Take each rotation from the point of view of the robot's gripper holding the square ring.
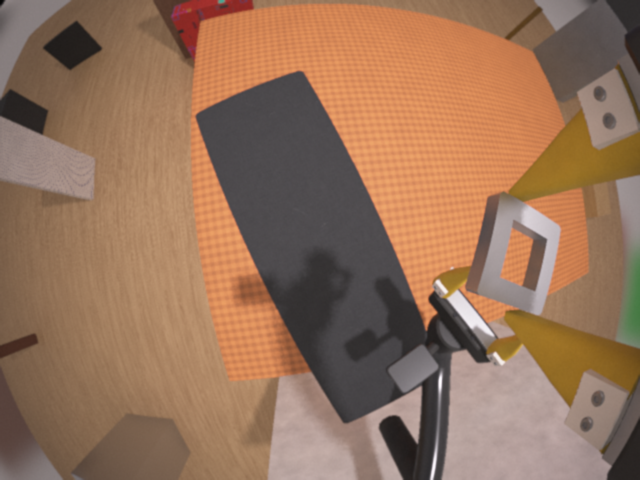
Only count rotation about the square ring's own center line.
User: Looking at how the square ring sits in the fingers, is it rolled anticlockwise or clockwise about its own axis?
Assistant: clockwise
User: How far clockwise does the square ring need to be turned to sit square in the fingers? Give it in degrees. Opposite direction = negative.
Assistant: -16
